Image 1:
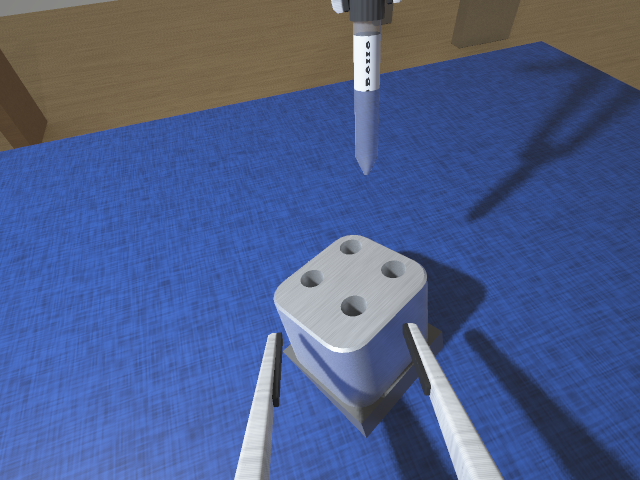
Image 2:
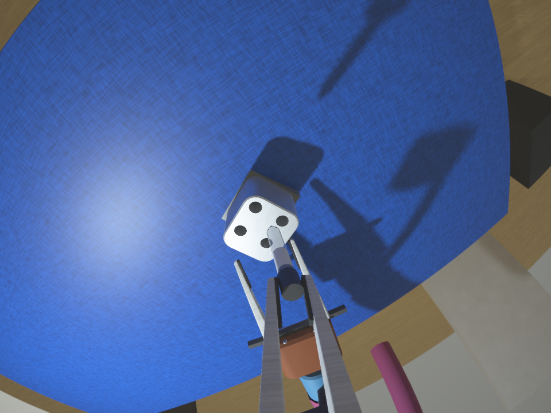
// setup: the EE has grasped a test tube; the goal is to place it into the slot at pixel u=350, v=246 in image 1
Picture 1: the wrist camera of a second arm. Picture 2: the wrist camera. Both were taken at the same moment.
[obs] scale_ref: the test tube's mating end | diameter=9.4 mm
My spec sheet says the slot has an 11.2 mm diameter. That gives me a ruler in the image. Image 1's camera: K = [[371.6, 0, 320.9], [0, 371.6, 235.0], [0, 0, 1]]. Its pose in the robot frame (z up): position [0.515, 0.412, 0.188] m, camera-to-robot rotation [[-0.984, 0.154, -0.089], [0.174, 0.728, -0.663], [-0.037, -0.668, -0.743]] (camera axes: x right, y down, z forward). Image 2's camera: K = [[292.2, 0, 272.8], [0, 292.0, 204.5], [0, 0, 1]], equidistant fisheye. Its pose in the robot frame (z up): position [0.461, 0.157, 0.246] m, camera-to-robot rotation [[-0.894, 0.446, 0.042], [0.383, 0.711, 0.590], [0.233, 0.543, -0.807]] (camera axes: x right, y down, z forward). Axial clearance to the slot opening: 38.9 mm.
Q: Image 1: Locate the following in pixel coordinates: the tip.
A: (366, 173)
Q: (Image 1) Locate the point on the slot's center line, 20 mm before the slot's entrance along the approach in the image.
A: (344, 214)
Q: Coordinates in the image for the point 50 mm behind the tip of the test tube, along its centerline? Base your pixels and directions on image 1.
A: (367, 46)
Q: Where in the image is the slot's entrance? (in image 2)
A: (255, 207)
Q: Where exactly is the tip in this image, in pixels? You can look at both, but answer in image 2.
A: (271, 226)
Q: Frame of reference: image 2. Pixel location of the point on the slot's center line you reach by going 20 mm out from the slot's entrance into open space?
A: (255, 219)
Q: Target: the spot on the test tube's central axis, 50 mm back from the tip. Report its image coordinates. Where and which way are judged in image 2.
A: (284, 267)
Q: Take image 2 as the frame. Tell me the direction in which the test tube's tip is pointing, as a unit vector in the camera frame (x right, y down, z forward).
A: [-0.15, -0.39, 0.91]
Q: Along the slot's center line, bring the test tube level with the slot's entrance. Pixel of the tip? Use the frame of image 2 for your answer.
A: (269, 202)
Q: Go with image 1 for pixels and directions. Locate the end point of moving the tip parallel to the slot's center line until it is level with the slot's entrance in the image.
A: (375, 241)
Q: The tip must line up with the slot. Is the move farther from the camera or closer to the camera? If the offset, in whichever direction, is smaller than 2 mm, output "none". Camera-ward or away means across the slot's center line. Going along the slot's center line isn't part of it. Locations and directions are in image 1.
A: none
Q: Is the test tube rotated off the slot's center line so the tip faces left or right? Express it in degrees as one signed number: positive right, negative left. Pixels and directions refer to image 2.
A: -6
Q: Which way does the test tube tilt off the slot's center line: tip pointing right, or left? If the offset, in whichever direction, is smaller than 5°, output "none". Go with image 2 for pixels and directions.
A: Left
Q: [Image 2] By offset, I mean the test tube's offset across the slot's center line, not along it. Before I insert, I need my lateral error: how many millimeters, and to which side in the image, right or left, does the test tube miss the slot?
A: 11.7 mm, right
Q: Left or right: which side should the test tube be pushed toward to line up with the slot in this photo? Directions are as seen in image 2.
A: left
